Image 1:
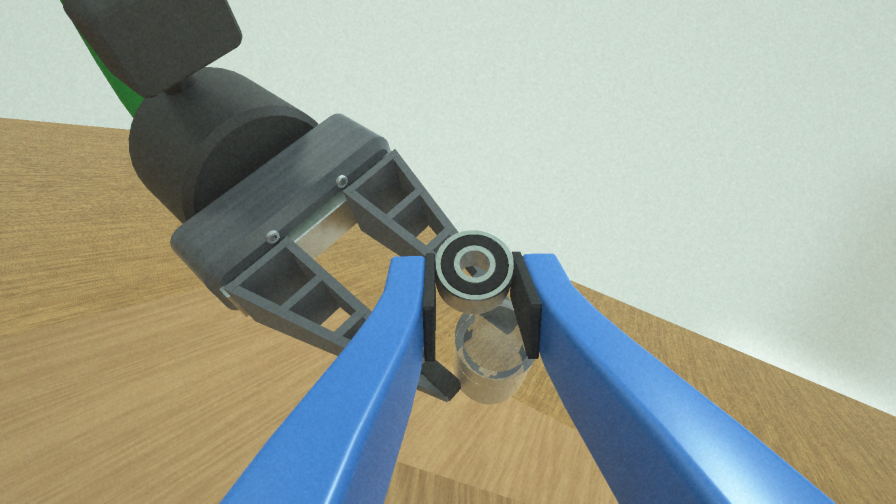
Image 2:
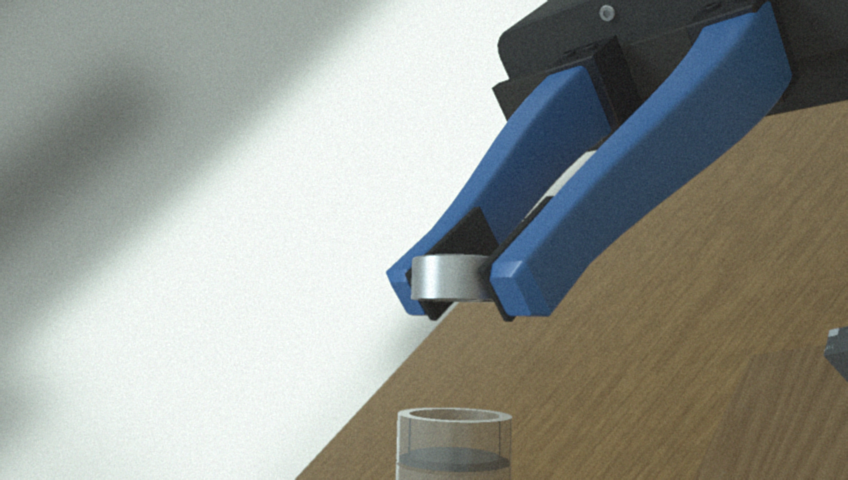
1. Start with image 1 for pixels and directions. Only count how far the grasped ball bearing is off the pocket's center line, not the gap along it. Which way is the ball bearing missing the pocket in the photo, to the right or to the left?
It's missing it to the left.
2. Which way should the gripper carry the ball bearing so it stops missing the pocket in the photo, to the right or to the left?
It should carry it to the right.
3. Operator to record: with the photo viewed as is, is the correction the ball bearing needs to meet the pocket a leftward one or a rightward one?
Rightward
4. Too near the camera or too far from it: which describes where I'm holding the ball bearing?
Too far from it.
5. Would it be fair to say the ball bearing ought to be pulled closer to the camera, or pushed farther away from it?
pulled
